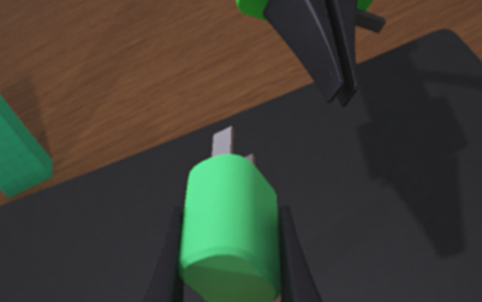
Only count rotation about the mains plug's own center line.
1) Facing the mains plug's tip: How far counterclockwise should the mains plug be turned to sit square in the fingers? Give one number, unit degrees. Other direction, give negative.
31

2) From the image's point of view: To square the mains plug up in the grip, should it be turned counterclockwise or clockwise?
Clockwise

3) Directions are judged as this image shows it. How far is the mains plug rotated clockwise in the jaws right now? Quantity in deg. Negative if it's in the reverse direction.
-31

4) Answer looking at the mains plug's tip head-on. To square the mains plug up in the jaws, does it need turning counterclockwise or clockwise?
Counterclockwise
